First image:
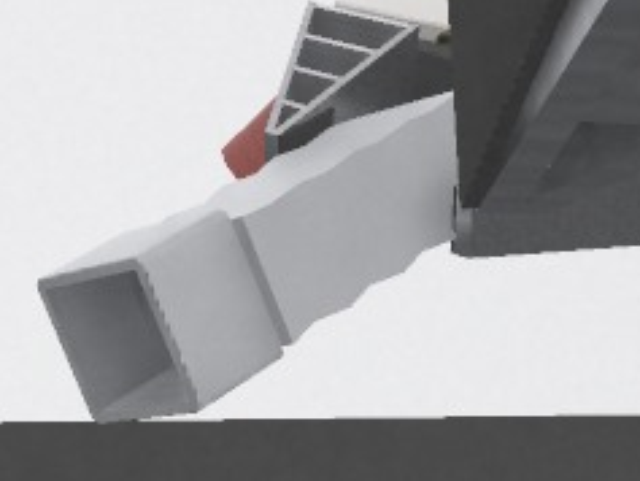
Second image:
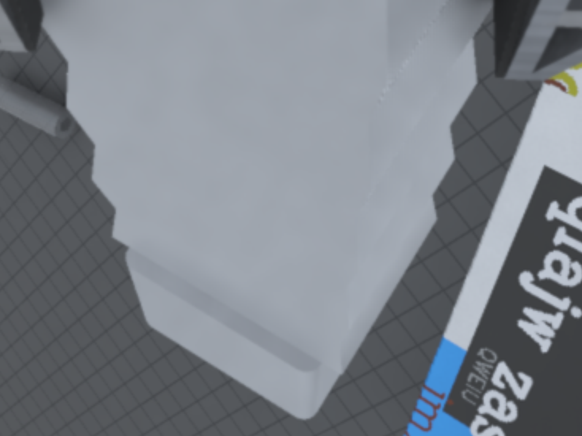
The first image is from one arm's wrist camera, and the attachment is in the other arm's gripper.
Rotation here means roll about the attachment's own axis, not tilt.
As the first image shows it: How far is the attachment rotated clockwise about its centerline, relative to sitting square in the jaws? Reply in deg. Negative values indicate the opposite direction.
-27
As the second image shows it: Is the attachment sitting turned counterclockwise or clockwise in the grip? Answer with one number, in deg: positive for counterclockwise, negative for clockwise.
-27
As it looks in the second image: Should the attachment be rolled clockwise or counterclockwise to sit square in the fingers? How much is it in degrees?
27° counterclockwise
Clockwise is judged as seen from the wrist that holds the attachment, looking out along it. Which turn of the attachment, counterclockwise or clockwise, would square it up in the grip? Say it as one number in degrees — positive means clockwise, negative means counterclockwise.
-27
